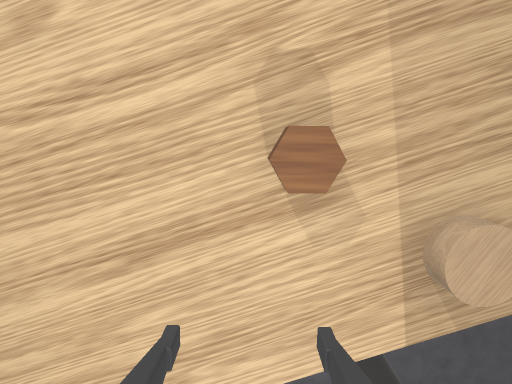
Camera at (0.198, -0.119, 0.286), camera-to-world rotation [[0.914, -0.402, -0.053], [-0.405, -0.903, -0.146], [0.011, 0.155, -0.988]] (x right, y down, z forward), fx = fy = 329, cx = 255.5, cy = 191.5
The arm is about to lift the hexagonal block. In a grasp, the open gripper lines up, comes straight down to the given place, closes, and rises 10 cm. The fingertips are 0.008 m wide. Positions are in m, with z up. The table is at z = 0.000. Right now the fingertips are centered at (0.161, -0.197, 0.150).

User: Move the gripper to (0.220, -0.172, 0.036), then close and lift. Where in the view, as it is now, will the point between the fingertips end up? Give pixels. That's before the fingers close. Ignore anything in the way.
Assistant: (307, 193)

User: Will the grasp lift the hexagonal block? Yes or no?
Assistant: No

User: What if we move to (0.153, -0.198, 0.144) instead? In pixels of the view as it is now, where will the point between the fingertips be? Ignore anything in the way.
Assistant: (234, 337)

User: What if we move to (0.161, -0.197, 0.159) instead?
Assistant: (248, 348)
